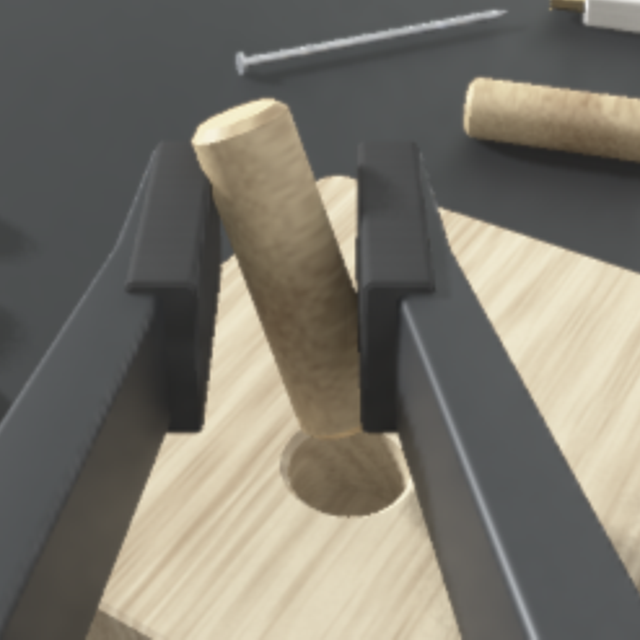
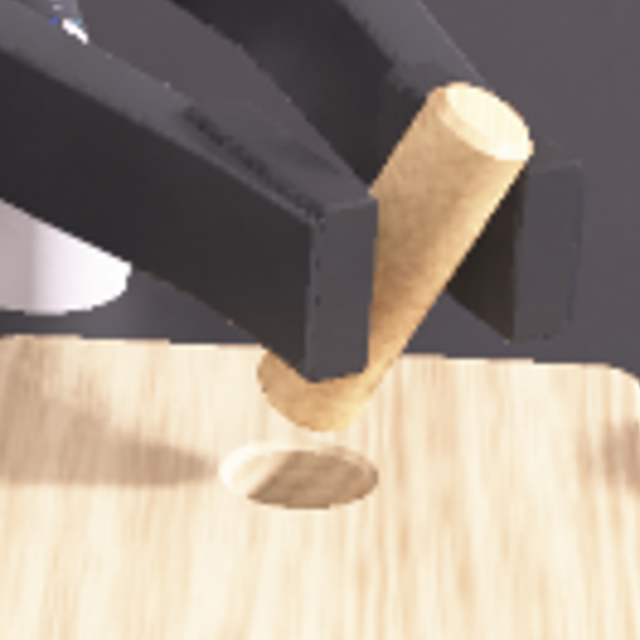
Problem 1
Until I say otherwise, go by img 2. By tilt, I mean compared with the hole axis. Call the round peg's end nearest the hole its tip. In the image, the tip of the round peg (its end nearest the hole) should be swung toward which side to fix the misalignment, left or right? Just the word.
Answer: right
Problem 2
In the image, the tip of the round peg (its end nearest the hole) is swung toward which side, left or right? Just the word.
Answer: left
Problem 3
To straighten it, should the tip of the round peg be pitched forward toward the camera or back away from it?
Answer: The tip should be pitched forward toward the camera.
